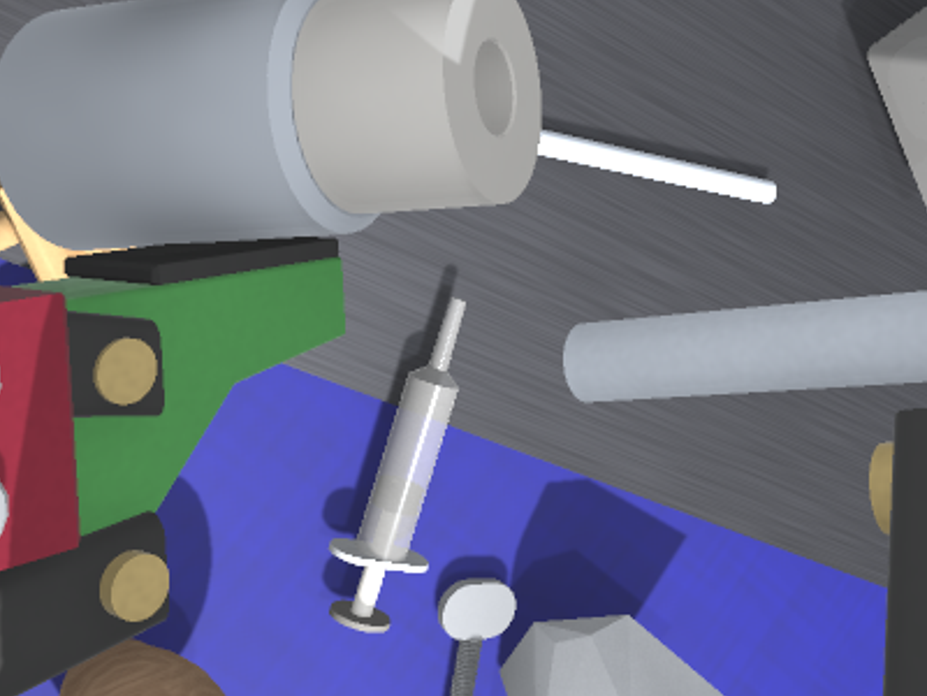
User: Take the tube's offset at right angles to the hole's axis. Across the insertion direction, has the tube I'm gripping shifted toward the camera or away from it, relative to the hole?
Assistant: It has shifted away from the camera.
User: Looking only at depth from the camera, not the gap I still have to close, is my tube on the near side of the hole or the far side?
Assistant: It's on the far side.
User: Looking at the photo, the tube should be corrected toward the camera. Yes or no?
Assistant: Yes
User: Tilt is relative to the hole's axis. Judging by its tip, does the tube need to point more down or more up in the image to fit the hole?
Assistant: up
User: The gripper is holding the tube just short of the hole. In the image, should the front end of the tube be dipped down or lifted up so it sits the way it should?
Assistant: up
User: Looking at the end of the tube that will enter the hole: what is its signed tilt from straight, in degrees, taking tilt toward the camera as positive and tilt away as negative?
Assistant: -11°
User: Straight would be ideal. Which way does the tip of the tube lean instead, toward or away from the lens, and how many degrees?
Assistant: Away from the lens, 11°
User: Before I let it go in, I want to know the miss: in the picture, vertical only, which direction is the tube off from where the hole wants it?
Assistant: Down
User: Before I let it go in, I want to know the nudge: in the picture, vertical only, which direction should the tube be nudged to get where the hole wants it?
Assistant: Up
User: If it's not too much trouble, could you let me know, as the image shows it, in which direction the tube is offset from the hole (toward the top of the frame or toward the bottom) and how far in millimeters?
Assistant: Toward the bottom of the frame, 22.1 mm
